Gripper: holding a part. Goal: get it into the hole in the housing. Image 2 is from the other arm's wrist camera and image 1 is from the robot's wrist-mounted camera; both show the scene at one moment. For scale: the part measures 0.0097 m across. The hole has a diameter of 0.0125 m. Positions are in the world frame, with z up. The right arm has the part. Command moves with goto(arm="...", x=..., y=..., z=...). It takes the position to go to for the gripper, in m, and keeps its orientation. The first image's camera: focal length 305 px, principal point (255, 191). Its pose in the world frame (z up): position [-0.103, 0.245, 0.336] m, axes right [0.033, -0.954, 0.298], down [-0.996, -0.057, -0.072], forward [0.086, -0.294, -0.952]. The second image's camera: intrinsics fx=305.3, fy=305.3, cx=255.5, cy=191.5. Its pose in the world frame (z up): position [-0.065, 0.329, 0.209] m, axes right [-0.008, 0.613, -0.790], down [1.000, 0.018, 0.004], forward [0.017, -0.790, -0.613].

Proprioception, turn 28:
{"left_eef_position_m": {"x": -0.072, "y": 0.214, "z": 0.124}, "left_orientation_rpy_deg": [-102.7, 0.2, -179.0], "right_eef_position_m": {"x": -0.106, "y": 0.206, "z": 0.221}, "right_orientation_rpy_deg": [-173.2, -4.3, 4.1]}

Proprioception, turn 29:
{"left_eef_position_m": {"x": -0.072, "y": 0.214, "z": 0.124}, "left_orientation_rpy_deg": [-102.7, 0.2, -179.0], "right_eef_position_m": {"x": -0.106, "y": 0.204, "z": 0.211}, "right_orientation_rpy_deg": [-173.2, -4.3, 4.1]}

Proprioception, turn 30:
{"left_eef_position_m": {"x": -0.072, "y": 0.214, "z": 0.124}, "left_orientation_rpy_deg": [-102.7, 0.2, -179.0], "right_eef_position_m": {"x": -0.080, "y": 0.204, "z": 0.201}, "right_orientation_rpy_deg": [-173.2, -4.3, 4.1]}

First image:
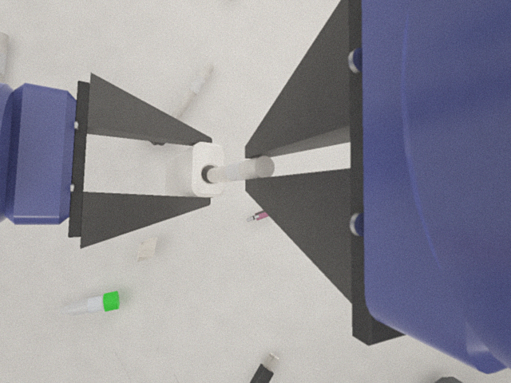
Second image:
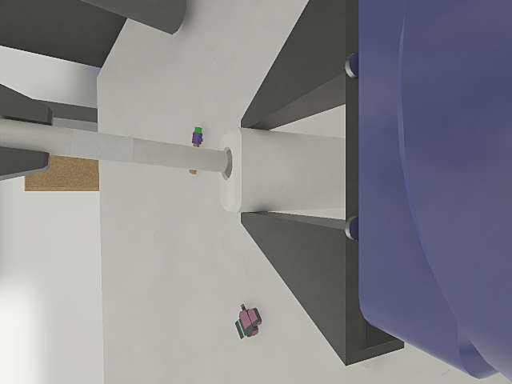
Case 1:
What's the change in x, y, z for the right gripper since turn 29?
{"x": 0.026, "y": 0.000, "z": -0.010}

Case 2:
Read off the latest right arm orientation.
[-173.2, -4.3, 4.1]

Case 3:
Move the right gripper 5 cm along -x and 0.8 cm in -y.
goto(arm="right", x=-0.130, y=0.196, z=0.201)

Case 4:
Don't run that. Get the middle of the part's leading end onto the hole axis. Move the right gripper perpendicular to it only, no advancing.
goto(arm="right", x=-0.079, y=0.206, z=0.201)
